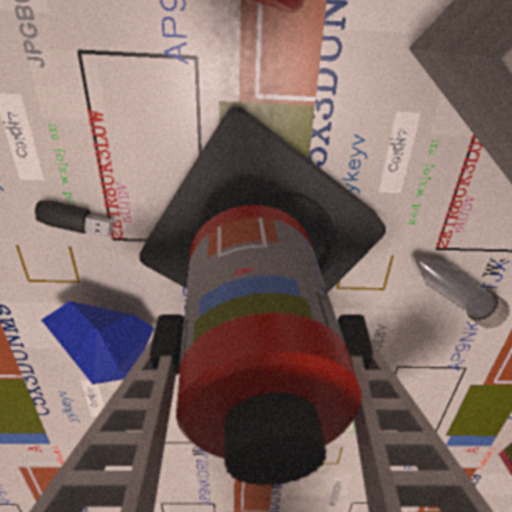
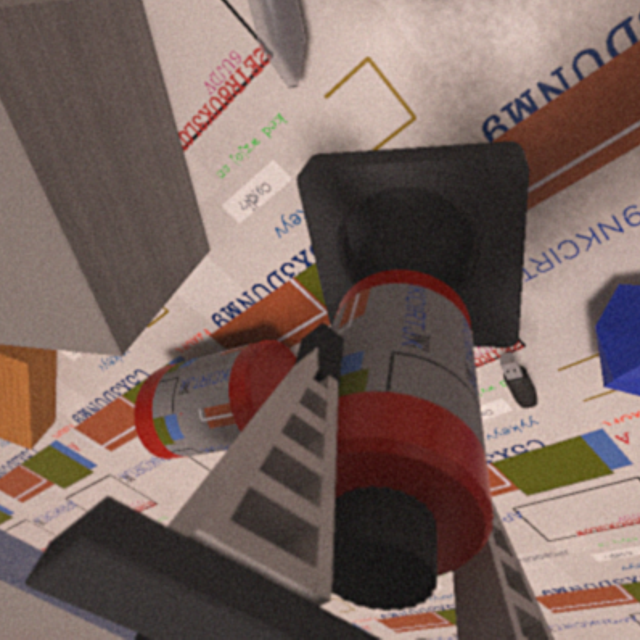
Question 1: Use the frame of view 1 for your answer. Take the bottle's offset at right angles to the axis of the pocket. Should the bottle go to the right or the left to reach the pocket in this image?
The right
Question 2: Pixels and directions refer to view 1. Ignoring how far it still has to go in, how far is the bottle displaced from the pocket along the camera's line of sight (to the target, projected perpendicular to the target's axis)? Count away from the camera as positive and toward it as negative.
-11 mm
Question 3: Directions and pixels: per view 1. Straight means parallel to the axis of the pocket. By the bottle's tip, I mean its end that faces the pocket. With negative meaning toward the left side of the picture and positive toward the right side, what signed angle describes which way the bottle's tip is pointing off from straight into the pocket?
-3°
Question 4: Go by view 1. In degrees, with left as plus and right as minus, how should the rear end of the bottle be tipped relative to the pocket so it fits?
+3°
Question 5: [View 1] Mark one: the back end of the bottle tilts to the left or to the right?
right
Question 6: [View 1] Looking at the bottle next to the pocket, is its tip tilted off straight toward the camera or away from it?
Its tip is tilted off toward the camera.
